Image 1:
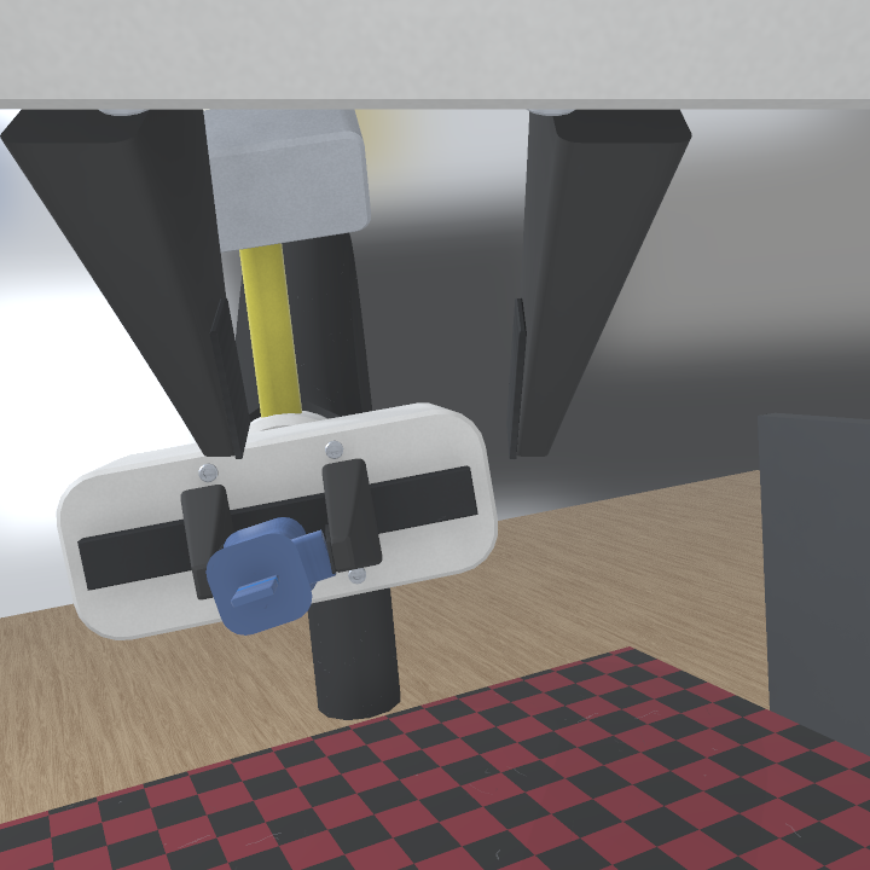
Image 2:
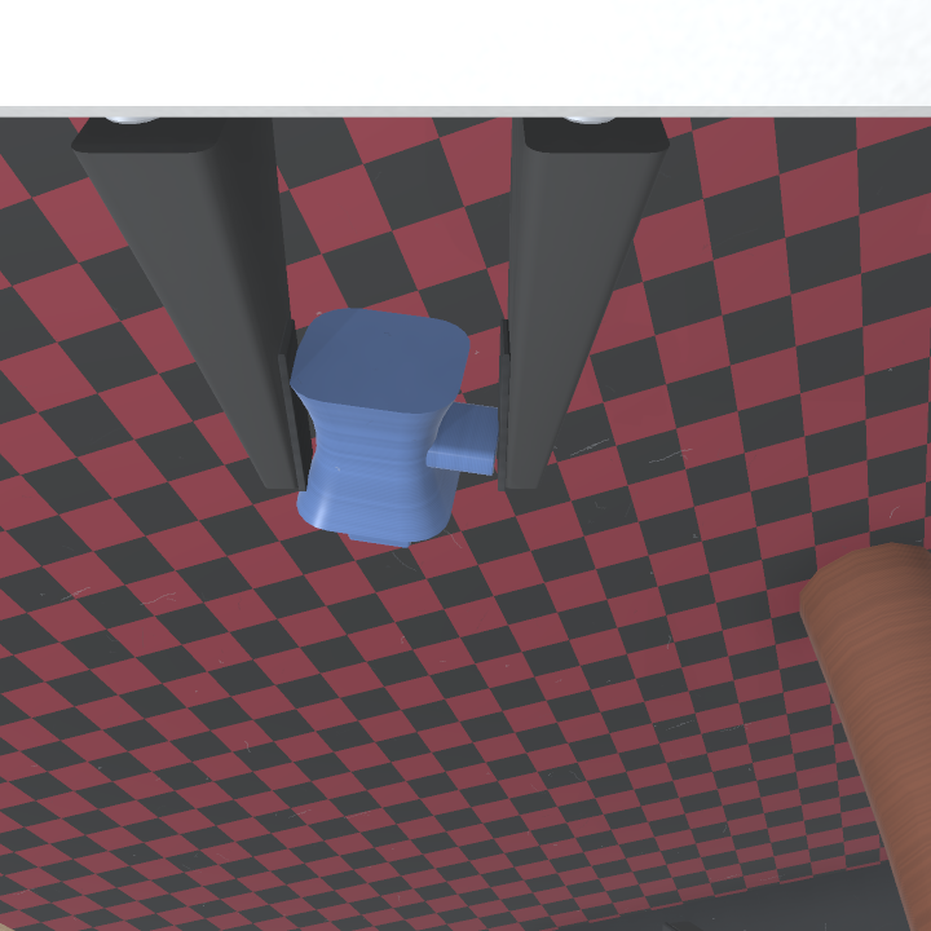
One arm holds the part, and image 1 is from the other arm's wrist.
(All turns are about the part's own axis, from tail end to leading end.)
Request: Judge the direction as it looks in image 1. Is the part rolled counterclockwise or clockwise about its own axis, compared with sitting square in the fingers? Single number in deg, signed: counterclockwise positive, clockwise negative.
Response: 8

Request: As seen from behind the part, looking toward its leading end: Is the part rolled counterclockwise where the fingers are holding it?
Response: No
